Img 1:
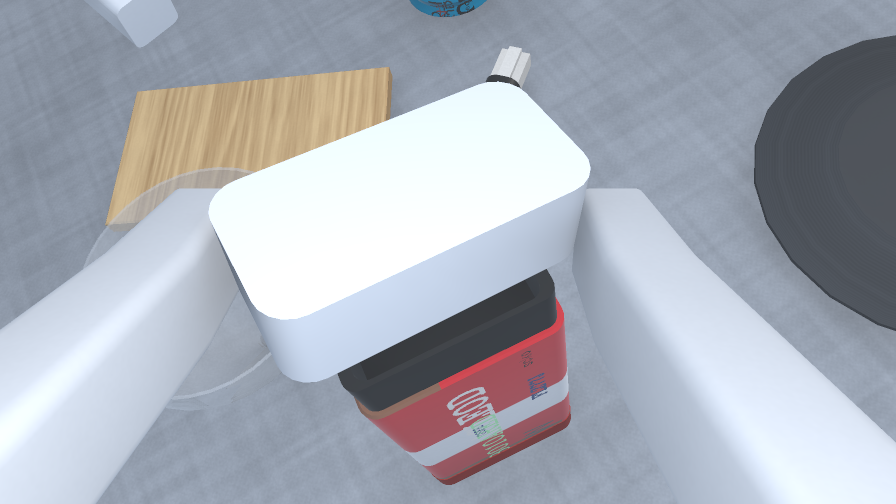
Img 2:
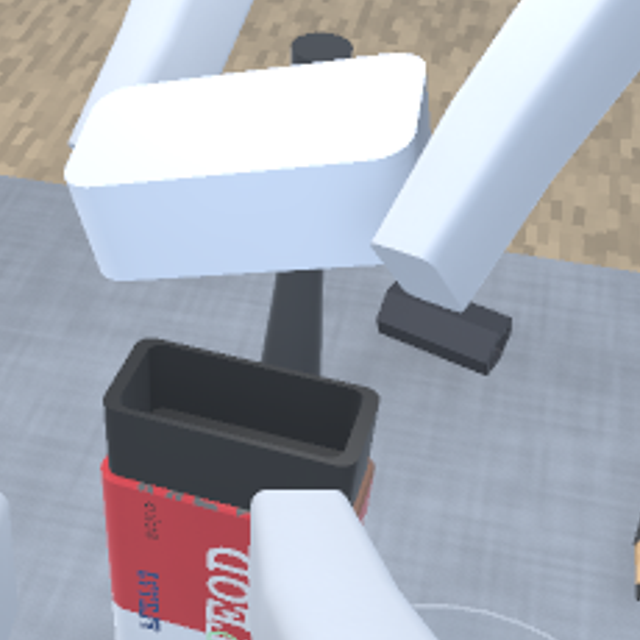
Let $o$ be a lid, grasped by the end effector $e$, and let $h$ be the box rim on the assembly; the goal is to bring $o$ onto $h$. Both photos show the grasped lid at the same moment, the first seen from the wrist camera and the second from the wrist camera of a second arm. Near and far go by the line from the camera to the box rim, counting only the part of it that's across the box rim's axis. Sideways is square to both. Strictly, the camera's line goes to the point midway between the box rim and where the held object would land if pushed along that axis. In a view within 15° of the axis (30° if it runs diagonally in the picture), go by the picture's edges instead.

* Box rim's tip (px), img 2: (241, 398)
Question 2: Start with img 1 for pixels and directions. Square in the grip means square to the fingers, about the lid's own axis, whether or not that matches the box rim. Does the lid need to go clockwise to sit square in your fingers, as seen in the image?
Yes
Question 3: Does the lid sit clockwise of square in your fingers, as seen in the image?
No
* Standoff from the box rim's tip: 30 mm
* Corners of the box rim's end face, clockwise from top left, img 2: (140, 334), (383, 390), (354, 470), (97, 406)
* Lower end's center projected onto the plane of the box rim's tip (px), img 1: (443, 325)
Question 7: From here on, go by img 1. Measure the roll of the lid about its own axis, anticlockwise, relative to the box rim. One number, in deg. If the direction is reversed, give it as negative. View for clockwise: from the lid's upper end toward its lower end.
6.9
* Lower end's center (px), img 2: (263, 220)
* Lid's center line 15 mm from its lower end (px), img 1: (404, 191)
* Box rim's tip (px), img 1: (432, 300)
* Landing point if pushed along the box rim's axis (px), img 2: (253, 378)
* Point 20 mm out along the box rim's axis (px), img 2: (247, 298)
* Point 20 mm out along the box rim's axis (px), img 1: (411, 255)
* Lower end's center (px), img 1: (409, 258)
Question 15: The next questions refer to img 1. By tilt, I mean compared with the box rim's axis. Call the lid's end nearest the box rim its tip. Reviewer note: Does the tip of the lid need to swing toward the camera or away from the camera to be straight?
The tip needs to swing 6.6° away from the camera.
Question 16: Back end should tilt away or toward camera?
toward
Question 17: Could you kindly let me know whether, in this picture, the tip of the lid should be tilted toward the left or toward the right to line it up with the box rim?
The tip should be tilted toward the right.
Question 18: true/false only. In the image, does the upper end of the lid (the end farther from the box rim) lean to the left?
false
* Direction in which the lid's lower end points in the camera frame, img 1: [0.00, 0.60, 0.80]
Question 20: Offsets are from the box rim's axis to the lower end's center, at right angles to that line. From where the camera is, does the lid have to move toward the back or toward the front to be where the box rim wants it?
back
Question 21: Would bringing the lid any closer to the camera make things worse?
Yes
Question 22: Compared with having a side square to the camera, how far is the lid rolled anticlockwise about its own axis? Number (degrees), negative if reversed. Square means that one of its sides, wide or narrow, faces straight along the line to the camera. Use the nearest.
24.8
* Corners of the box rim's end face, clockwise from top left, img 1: (311, 307), (512, 210), (560, 292), (346, 397)
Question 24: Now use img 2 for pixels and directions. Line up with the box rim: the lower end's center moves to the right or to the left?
Left
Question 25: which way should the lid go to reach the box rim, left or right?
left
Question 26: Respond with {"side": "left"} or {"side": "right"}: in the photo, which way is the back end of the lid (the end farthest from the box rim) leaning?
{"side": "left"}
